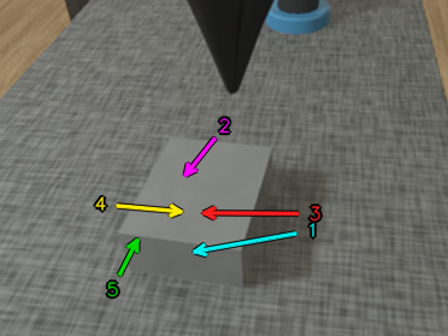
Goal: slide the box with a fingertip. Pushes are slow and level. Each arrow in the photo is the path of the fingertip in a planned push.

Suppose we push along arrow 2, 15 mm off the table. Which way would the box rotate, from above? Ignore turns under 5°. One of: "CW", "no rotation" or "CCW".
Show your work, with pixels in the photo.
The push goes from (214, 138) to (186, 174).
In the photo, it goes mostly down.
The center of mass is at (204, 206). Projected to the push's height, it's at (204, 212).
The push's line passes left of the center of mass.
Pushing down, left of the center of mass, turns it counterclockwise.
Answer: CCW
